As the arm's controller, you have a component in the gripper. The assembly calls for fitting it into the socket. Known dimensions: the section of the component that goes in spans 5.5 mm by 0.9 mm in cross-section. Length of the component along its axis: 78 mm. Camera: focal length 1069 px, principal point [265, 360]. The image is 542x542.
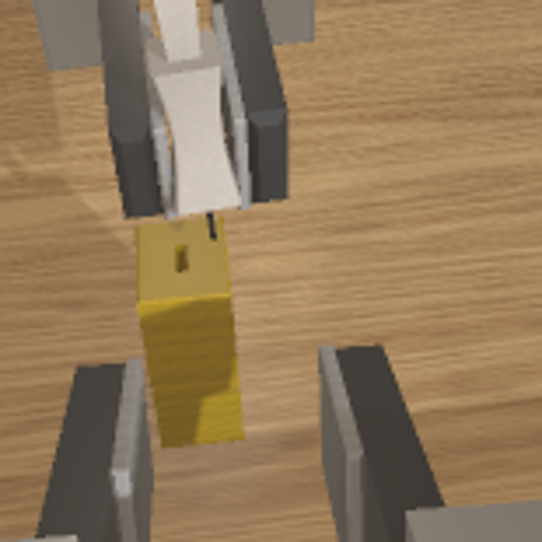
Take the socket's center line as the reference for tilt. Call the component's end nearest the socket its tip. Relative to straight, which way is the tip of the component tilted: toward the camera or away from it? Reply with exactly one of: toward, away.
toward
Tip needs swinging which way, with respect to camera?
Away from the camera.
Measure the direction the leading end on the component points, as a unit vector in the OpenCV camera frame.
[0.11, 0.78, 0.62]
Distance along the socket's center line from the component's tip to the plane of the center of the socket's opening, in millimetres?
4.6 mm
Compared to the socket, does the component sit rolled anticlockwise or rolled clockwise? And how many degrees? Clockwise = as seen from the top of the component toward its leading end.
Can't tell exactly from this view: probably between 26.0 deg clockwise and 9.0 deg anticlockwise. I'd look again from closer, or from another side.
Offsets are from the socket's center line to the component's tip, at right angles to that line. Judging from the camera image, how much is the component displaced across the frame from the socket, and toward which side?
5.1 mm toward the right
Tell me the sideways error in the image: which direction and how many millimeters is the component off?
Right, 5.1 mm
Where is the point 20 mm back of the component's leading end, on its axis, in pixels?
[192, 106]
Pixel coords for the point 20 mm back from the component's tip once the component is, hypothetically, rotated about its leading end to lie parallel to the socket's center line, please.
[200, 115]
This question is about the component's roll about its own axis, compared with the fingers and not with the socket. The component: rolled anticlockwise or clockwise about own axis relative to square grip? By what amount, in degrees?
Can't tell exactly from this view: somewhere between 14.0 deg clockwise and 21.0 deg anticlockwise. I'd look again from closer, or from another side.
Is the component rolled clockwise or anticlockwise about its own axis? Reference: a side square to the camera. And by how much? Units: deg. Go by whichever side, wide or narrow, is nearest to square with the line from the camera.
Unclear from this view: probably between 22.0 deg clockwise and 13.0 deg anticlockwise. I'd look again from closer, or from another side.
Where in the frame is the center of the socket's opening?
[181, 257]
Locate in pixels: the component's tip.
[212, 231]
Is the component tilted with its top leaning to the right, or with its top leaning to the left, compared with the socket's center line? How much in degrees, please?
2.9 deg left
